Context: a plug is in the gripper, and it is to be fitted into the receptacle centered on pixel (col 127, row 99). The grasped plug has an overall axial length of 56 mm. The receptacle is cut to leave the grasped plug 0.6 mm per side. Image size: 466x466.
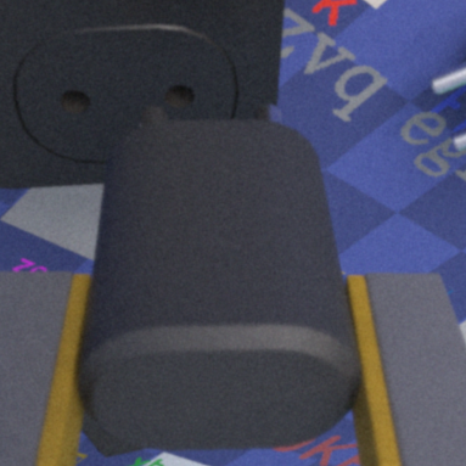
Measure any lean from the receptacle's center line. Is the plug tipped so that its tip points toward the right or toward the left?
Its tip points toward the right.

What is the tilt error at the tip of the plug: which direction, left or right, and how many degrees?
Right, 4°

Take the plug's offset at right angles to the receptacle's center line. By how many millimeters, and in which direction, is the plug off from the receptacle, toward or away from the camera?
6.2 mm toward the camera

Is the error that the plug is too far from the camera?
No

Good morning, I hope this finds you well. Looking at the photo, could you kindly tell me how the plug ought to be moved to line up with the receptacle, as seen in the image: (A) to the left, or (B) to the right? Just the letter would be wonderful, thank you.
A

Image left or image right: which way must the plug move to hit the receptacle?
Image left

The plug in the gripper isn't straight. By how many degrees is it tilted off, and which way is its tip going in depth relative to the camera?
7°, tip away from the camera

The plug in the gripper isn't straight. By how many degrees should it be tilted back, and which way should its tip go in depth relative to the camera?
7°, tip toward the camera

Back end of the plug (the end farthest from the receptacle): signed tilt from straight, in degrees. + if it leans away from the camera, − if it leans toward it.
-7°
